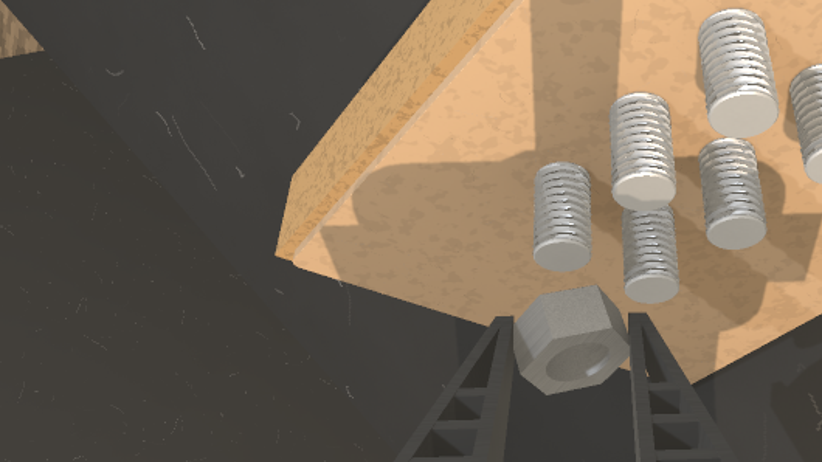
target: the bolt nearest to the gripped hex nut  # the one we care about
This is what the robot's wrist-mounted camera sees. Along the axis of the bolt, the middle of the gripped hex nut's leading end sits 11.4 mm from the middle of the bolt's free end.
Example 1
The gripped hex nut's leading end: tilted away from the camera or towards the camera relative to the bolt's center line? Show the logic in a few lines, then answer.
Leading end at (564, 318)
10 mm back along its center line: (578, 361)
If it were straight, that would be at (564, 365)
The difference has a component of 2.1 px towards the camera
At about 2.39 px/mm, that's 2.1 / 2.39 = 0.9 mm
Its back end leans asin(0.9 / 10) = 5° that way, so its leading end points away from the camera
So: Away
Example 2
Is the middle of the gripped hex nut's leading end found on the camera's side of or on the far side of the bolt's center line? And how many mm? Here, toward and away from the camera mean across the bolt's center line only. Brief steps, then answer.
Leading end at (564, 318), bolt at (562, 257)
Gap along the axis ≈ 11.4 mm
Pushed straight on, it lands at (564, 268)
Its miss has a component of 10.7 px away from the camera
Scale that way ≈ 2.68 px/mm
Offset = 10.7 / 2.68 = 4.0 mm
So: 4.0 mm to the far side
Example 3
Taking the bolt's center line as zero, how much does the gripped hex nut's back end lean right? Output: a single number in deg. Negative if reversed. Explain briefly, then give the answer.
Leading end at (564, 318)
10 mm back along its center line: (578, 361)
If it were straight, that would be at (564, 365)
The difference has a component of 13.8 px right
At about 5.36 px/mm, that's 13.8 / 5.36 = 2.6 mm
Its back end leans asin(2.6 / 10) = 15° that way, so its leading end points left
So: 15
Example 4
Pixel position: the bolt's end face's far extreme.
(562, 272)
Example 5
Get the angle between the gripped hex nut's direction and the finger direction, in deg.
30
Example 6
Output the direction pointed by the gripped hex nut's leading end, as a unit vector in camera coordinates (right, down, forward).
[-0.29, -0.72, 0.62]
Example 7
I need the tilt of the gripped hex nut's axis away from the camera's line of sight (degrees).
57
